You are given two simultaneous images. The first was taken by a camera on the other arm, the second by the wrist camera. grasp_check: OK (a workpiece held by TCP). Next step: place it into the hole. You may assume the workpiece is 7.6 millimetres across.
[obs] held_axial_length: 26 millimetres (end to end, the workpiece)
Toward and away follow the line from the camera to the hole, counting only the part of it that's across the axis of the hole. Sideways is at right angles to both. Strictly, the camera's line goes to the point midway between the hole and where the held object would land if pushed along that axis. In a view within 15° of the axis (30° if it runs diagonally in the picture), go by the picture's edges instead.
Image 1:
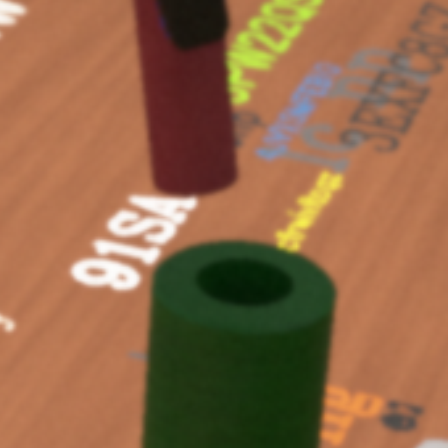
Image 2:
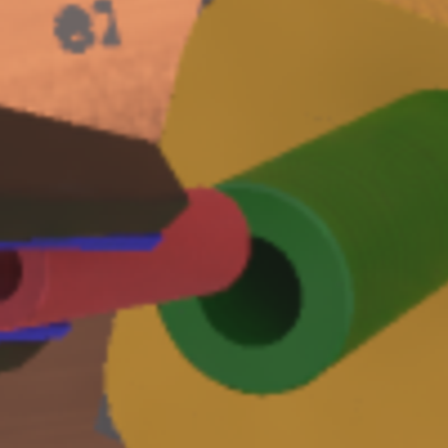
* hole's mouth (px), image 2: [248, 291]
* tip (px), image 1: [195, 179]
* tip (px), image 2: [201, 240]
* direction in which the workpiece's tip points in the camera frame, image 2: [0.38, -0.07, 0.92]
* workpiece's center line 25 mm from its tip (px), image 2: [6, 267]
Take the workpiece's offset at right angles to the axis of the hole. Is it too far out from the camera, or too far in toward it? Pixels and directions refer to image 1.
Too far out from the camera, 3.0 mm.
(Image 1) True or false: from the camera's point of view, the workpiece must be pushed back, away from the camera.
False
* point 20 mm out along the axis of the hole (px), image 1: [262, 74]
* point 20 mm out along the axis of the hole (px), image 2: [121, 366]
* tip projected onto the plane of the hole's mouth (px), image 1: [189, 261]
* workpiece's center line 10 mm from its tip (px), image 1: [185, 72]
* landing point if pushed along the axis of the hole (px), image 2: [250, 215]
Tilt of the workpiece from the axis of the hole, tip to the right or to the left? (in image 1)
right
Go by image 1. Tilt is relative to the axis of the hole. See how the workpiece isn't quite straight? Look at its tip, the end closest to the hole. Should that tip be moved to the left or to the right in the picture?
Left
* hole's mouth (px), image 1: [244, 282]
